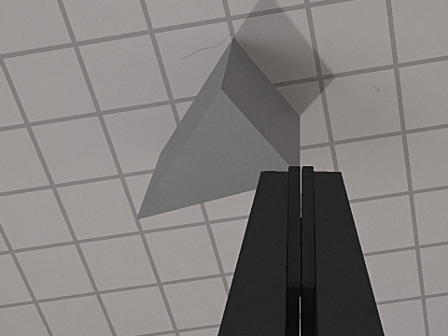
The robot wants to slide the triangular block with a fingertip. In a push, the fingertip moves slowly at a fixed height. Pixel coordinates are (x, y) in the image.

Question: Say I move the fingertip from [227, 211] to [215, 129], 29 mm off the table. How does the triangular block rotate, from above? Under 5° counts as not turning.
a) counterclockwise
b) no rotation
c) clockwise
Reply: c
